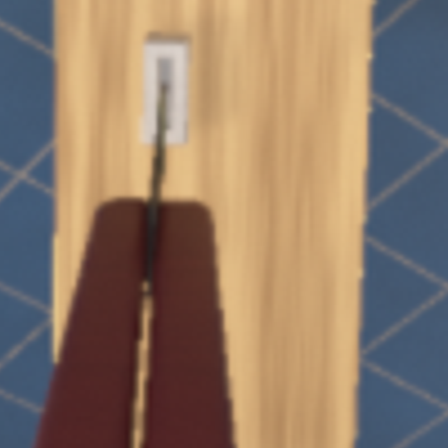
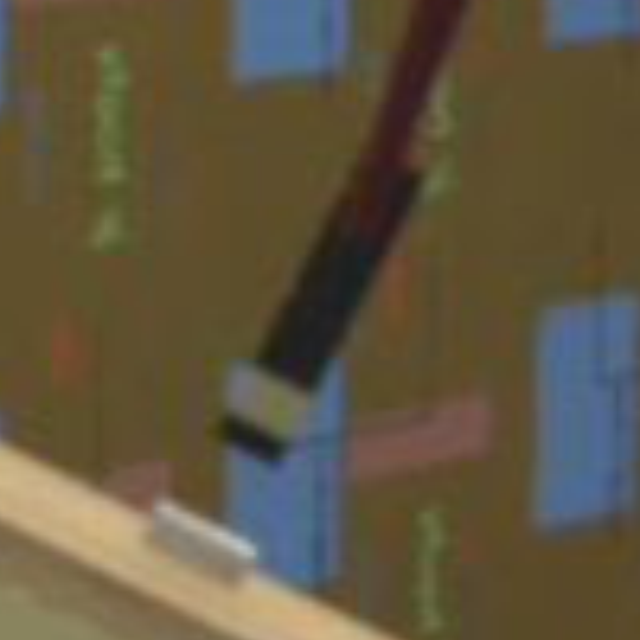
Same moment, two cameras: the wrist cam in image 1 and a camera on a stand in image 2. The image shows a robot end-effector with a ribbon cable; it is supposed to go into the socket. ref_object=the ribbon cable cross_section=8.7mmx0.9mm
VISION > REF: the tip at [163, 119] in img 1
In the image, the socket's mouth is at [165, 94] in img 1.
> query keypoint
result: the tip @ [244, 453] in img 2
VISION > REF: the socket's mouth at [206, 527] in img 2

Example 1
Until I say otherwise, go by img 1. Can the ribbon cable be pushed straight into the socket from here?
Yes. It's lined up and straight, so slide it straight in.
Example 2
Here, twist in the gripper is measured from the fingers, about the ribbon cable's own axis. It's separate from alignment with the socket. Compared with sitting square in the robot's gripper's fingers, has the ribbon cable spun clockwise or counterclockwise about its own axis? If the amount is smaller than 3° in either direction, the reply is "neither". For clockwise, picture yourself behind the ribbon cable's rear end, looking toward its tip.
neither
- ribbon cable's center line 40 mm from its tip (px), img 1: [150, 248]
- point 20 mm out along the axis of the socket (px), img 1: [160, 144]
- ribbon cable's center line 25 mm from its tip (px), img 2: [337, 274]
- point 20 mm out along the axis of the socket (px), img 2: [280, 385]
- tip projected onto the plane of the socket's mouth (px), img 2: [206, 527]
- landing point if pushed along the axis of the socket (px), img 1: [165, 94]
